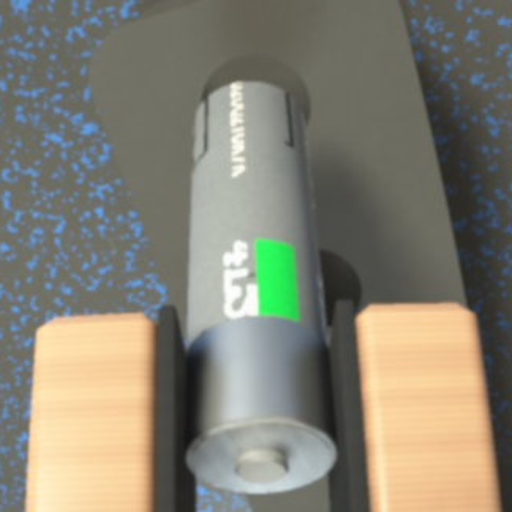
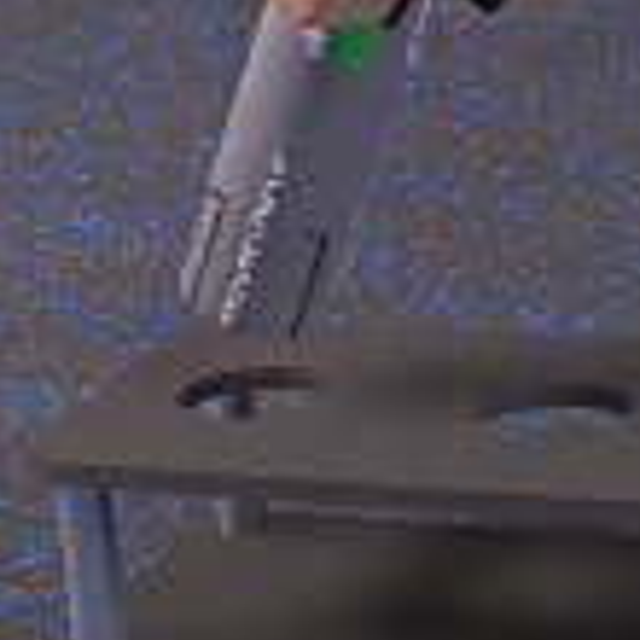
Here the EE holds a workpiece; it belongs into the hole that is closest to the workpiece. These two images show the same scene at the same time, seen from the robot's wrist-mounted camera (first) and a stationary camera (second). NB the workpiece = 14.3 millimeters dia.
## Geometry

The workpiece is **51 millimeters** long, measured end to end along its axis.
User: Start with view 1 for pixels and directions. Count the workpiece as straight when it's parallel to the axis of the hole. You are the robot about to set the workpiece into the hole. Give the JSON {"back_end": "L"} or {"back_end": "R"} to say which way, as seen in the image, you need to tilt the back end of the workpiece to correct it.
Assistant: {"back_end": "L"}

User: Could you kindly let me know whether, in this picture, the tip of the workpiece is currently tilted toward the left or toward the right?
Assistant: The tip is tilted toward the left.

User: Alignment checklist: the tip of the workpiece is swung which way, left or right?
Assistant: left

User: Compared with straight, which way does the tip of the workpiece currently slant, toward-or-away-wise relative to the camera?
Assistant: Toward the camera

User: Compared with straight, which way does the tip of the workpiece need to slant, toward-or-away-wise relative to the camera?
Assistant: Away from the camera
